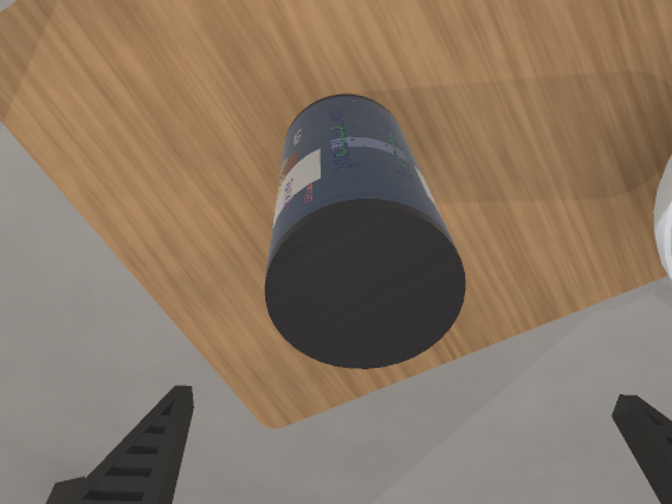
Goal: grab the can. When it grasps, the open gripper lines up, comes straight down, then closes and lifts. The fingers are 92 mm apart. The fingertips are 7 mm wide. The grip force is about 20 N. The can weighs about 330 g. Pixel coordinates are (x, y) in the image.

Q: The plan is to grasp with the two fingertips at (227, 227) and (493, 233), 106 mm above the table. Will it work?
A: Yes.
